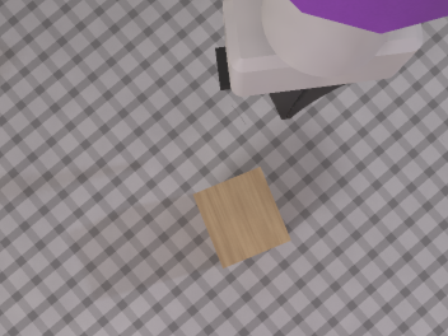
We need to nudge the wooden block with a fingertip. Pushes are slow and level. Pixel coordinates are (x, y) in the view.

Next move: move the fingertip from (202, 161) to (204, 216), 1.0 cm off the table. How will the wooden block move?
It slides, and turns counterclockwise by about 25° (seen from above).
